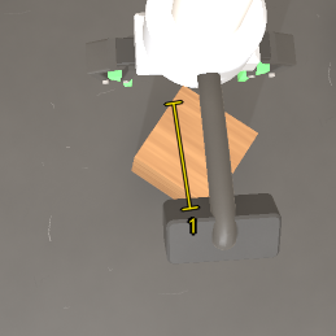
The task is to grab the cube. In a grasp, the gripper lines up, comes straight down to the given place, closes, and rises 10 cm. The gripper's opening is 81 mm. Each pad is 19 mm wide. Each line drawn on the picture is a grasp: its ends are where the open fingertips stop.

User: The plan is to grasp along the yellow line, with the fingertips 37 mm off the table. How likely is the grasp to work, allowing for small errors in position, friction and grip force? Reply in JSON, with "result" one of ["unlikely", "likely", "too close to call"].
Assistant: {"result": "unlikely"}
